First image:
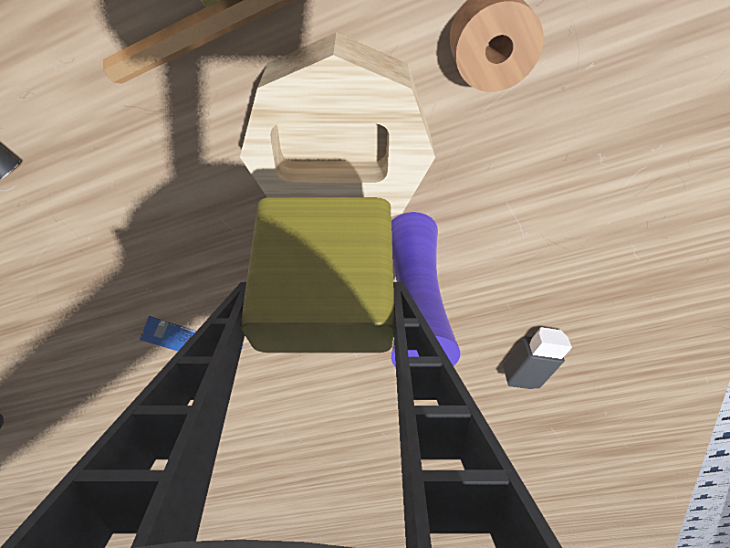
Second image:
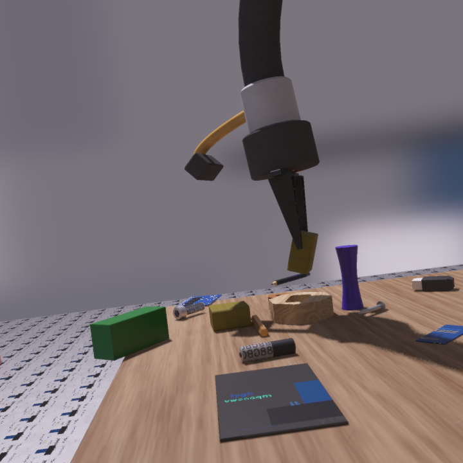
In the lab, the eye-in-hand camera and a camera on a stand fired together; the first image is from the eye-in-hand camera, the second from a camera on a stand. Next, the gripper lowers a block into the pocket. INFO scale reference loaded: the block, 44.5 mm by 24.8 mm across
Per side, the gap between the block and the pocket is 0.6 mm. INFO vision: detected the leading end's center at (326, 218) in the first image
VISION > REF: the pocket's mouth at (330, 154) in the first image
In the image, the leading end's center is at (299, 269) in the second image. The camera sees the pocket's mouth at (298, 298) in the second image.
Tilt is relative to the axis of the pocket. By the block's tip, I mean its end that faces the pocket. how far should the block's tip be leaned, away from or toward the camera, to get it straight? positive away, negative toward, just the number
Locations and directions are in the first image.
+16°
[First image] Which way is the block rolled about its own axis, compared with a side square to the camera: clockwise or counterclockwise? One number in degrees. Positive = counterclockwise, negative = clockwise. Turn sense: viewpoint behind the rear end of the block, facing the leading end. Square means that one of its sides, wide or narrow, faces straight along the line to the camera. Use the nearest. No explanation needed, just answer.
6
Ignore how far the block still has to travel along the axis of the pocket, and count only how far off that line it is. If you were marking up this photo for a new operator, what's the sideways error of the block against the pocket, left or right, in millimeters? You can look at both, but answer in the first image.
Right, 0.6 mm
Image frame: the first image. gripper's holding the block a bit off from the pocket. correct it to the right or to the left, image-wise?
to the left
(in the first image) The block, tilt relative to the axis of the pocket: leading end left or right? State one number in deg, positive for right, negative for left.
-2
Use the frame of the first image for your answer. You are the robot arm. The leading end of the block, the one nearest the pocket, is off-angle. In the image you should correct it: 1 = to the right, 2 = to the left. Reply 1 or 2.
1
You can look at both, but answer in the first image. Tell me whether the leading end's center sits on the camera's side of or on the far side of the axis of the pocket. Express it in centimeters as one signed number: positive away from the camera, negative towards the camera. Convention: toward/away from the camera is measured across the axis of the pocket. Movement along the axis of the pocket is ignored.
0.51
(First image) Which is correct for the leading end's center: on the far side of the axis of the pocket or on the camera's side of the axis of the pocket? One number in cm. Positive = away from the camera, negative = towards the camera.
0.51
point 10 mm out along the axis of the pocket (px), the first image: (329, 168)
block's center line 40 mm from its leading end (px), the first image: (320, 325)
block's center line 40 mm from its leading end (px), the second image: (305, 237)
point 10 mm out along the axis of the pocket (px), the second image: (297, 290)
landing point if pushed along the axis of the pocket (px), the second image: (302, 297)
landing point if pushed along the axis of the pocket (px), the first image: (331, 166)
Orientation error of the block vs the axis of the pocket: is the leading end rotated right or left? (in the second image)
left
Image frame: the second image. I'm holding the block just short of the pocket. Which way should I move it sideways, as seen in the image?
Left.
